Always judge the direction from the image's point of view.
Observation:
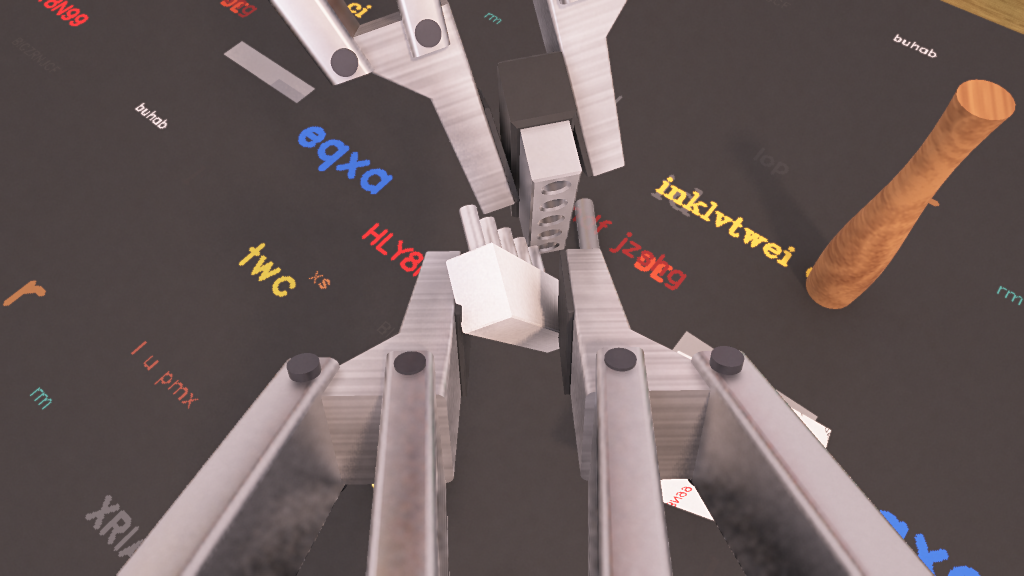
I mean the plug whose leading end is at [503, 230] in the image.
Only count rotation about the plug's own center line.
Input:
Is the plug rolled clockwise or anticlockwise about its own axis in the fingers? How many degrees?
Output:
22.7° anticlockwise
